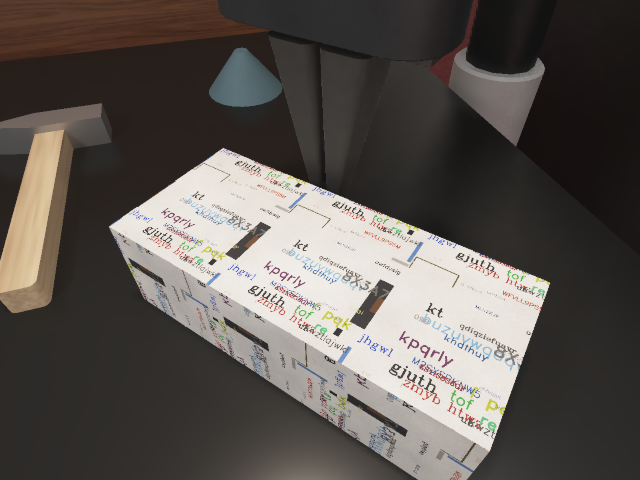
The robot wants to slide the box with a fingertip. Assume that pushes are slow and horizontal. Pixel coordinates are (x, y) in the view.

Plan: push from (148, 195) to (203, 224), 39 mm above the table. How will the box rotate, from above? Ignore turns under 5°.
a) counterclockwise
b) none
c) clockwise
b
